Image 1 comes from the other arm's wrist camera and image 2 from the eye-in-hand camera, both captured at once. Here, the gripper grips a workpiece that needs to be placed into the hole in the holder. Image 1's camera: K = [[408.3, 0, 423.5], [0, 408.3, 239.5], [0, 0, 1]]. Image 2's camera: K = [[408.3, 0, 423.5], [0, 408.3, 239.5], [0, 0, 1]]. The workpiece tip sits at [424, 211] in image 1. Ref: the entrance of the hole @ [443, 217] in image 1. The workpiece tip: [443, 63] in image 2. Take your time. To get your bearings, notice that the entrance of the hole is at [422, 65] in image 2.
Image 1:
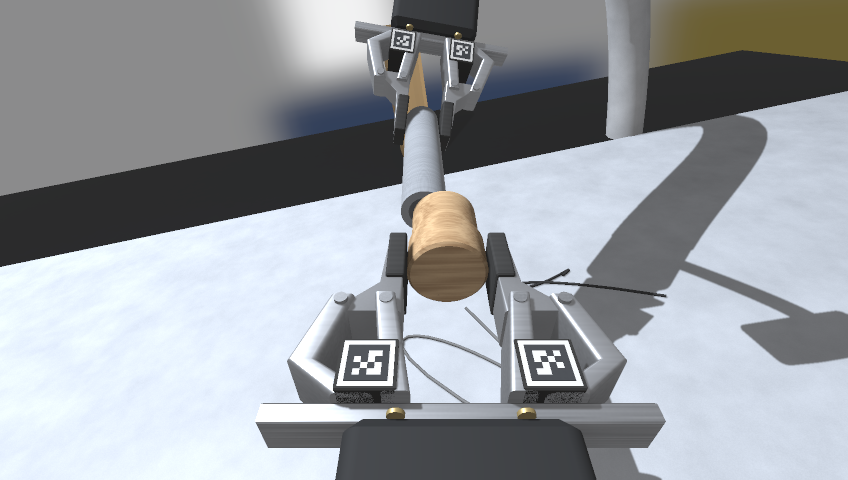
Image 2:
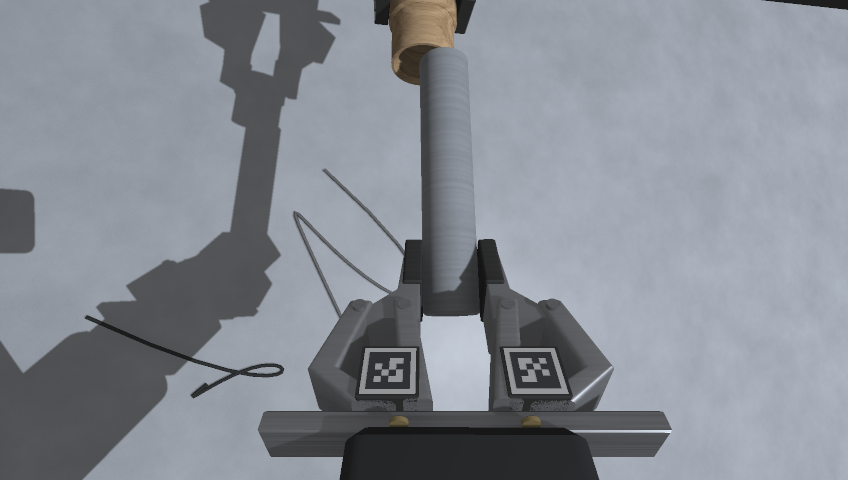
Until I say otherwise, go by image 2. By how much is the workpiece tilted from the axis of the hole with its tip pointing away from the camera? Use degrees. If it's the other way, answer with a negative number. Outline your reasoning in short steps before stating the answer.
Tip at [443, 63]
50 mm back along its center line: [446, 161]
If it were straight, that would be at [445, 161]
The difference has a component of 0.6 px further from the camera
At about 1.01 px/mm, that's 0.6 / 1.01 = 0.6 mm
Its rear end leans asin(0.6 / 50) = 1° that way, so its tip points nearer to the camera
=> -1
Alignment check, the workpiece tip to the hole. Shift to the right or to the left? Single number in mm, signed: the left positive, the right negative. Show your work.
Tip at [443, 63], hole at [422, 65]
Gap along the axis ≈ 0.4 mm
Pushed straight in, it lands at [443, 63]
Its miss has a component of 20.7 px to the right
Scale that way ≈ 2.11 px/mm
Offset = 20.7 / 2.11 = 9.8 mm
=> 9.8
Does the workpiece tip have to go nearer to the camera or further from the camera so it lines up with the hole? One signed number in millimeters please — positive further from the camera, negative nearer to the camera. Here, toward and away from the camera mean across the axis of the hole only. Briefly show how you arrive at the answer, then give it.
Image 2: tip at [443, 63], hole at [422, 65]
Image 1: tip at [424, 211], hole at [443, 217]
Let g be the gap along the axis, d the offset away from image 2's camera, and s the offset to the right in image 2
s ≈ 9.8 mm
In image 2 it looks -0.8 mm out along the axis: 0.79 g + 0.62 d - 0.02 s = -0.8
In image 1 it looks 3.5 mm out along the axis: 0.57 g - 0.79 d + 0.22 s = 3.5
Solving: g = 0.4 mm, d = -1.4 mm
=> 1.4
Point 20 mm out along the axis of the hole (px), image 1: [442, 196]
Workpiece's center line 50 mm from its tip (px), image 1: [422, 164]
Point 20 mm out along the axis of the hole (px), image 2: [422, 102]
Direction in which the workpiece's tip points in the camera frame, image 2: [-0.02, -0.97, 0.25]
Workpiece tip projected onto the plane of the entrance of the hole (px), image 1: [424, 212]
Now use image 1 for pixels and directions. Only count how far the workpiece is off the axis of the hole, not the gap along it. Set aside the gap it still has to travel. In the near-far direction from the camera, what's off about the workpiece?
It's too near the camera.
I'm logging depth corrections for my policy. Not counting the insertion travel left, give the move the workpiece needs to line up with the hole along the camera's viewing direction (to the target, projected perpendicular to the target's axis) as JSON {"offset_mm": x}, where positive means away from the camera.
{"offset_mm": 3.6}
